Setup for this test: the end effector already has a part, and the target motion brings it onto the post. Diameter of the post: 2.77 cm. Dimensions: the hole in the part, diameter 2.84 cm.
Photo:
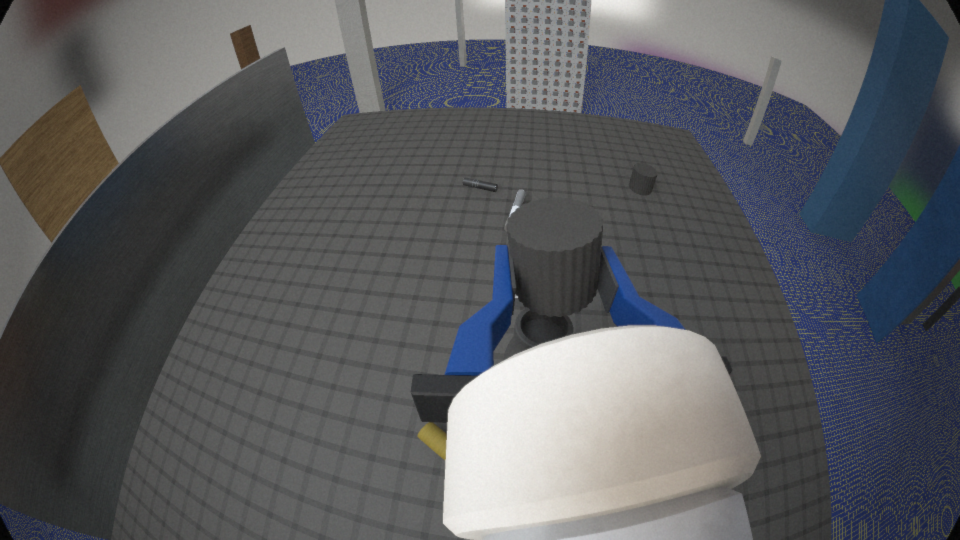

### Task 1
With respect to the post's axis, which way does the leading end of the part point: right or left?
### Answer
Right
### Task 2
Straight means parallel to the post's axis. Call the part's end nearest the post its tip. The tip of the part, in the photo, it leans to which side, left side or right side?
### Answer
right
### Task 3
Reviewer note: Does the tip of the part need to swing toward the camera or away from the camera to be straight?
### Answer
The tip needs to swing 3° toward the camera.
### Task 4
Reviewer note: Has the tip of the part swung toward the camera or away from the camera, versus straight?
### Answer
The tip has swung 3° away from the camera.
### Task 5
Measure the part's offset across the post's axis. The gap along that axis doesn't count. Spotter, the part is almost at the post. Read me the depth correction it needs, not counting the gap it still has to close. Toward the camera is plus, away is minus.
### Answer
-3.1 mm
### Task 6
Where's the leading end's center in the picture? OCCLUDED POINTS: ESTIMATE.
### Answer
(556, 285)
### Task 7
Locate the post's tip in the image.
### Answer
(544, 325)
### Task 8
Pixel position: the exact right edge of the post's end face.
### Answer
(572, 331)
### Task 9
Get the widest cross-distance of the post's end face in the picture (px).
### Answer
57 px
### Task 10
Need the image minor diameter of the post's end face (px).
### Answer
43 px
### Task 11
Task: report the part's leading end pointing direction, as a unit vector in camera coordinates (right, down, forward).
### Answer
[0.16, 0.74, 0.65]
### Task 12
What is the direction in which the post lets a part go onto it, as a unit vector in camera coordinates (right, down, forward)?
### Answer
[0.00, 0.76, 0.65]
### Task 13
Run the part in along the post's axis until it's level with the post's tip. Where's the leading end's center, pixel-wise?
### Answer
(546, 330)
